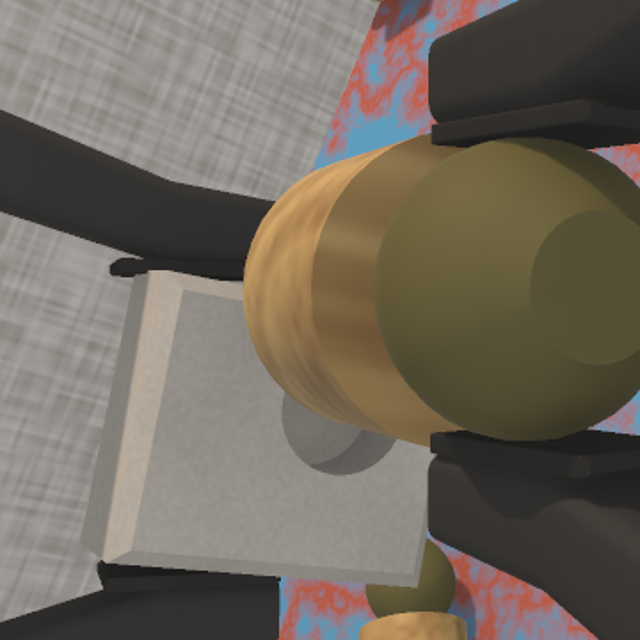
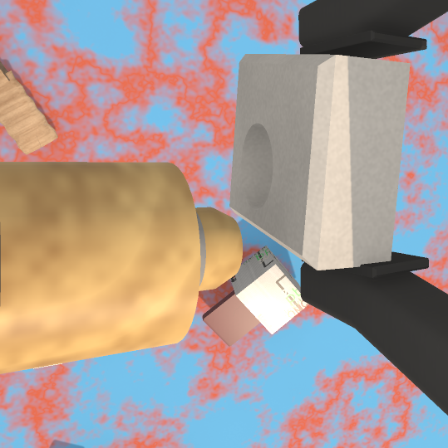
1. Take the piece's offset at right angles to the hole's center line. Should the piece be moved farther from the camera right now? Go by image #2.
Yes
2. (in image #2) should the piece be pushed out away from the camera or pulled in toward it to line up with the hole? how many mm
pushed out away from the camera, 1.7 mm
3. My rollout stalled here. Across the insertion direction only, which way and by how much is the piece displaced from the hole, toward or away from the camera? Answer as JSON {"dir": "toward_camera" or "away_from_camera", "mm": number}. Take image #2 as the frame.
{"dir": "toward_camera", "mm": 1.7}
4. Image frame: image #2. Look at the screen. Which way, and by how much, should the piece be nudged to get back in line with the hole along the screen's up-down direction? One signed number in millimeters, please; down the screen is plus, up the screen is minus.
-14.7 mm
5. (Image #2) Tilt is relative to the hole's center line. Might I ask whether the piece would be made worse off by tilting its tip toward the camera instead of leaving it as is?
No
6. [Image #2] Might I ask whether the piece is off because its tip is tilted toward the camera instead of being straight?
No
